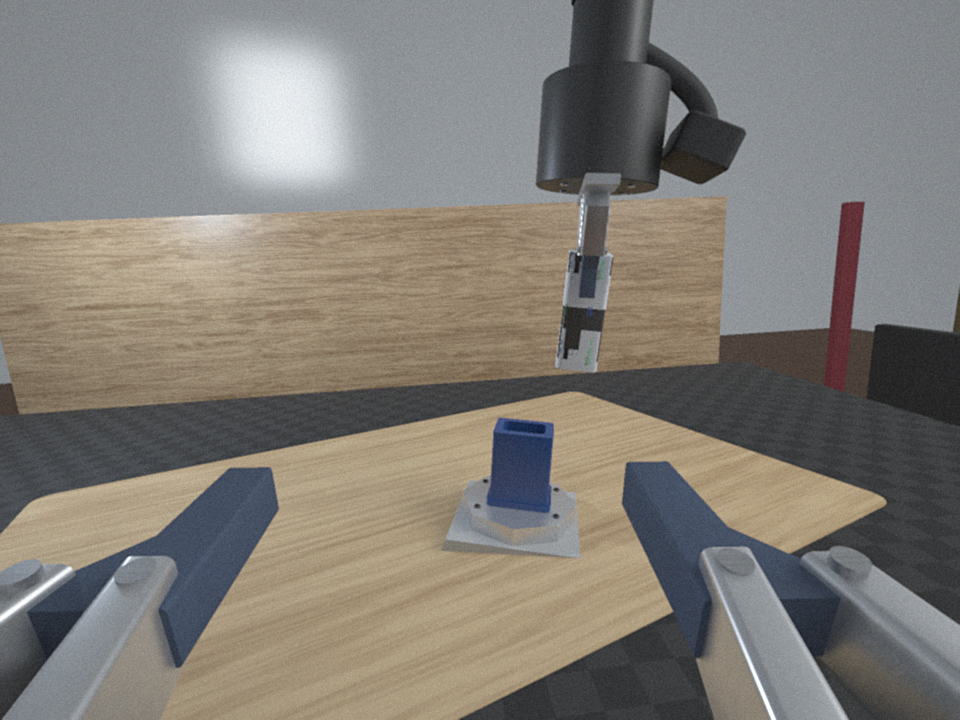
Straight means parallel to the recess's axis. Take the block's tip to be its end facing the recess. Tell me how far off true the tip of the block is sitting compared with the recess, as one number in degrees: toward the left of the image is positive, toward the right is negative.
2°
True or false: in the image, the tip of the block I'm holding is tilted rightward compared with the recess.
False
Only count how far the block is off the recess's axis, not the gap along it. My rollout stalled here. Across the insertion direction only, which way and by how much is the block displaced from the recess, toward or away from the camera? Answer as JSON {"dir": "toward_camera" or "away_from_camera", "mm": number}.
{"dir": "away_from_camera", "mm": 26.4}
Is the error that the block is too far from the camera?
Yes
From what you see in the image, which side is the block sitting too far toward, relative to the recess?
The right
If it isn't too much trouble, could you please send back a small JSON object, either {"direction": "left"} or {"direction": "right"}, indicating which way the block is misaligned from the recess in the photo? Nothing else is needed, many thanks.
{"direction": "right"}
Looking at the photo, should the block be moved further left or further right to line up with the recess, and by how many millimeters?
Further left, 32.0 mm
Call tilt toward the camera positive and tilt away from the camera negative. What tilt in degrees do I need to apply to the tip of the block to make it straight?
+6°
